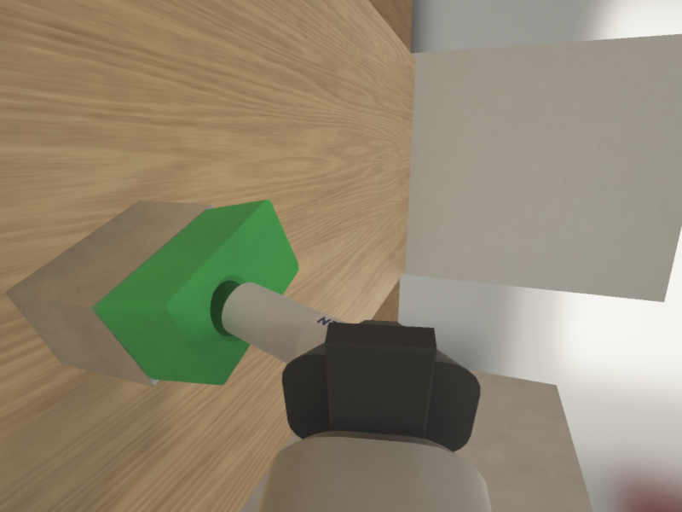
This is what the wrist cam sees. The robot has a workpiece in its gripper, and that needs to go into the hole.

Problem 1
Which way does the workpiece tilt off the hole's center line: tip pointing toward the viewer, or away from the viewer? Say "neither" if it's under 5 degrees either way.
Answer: neither
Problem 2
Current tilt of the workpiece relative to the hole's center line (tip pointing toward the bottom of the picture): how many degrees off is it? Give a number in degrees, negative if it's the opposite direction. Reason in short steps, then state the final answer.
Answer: Tip at [241, 307]
30 mm back along its center line: [300, 336]
If it were straight, that would be at [307, 305]
The difference has a component of 29.9 px toward the bottom of the picture
At about 2.85 px/mm, that's 29.9 / 2.85 = 10.5 mm
Its rear end leans asin(10.5 / 30) = 20° that way, so its tip points toward the top of the picture
Answer: -20
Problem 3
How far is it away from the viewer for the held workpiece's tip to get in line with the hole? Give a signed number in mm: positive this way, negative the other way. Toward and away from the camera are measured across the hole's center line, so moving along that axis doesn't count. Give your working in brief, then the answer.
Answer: Tip at [241, 307], hole at [234, 308]
Gap along the axis ≈ 4.9 mm
Pushed straight in, it lands at [231, 307]
Its miss has a component of 2.7 px toward the viewer
Scale that way ≈ 1.71 px/mm
Offset = 2.7 / 1.71 = 1.6 mm
Answer: 1.6
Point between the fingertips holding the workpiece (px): [379, 355]
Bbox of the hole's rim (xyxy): [214, 280, 252, 336]
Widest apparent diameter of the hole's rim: 57 px
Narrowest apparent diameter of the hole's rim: 38 px
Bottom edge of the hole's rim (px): [233, 336]
